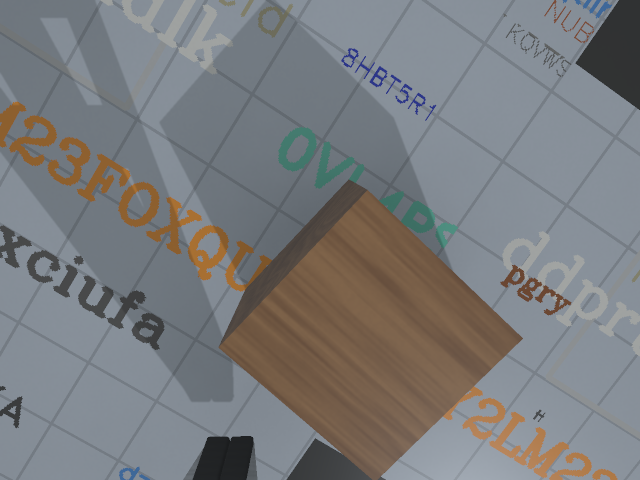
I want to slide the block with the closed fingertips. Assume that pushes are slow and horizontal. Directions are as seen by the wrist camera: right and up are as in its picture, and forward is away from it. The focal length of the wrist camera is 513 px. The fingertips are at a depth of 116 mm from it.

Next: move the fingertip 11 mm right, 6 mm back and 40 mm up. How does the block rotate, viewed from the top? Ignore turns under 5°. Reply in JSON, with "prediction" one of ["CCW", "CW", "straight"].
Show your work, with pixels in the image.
The push goes from (231, 459) to (277, 283).
In the image, it goes mostly up.
The center of mass is at (360, 309). Projected to the push's height, it's at (357, 301).
The push's line passes left of the center of mass.
Pushing up, left of the center of mass, turns it clockwise.
Answer: {"prediction": "CW"}
